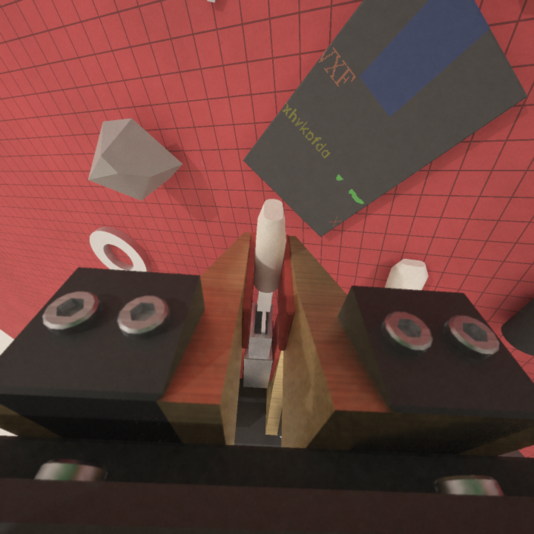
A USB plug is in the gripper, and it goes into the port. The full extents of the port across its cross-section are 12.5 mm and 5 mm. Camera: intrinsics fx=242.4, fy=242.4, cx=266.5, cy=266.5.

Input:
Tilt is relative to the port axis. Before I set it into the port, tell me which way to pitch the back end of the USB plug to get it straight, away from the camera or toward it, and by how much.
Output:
Away from the camera by 2.8°

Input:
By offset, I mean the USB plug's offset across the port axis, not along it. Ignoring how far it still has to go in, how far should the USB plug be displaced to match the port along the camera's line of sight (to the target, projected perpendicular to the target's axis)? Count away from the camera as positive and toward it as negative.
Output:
-1.5 mm

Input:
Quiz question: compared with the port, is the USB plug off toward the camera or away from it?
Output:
Away from it
